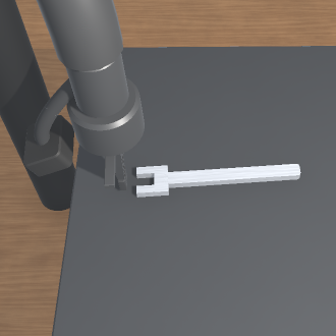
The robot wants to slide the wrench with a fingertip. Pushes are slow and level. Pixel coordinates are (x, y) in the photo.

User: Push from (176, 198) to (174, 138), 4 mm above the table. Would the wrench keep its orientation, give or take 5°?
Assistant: No.

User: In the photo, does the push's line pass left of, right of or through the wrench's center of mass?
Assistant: Left of it

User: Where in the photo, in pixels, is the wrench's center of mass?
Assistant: (211, 177)

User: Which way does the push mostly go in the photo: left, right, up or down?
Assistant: up
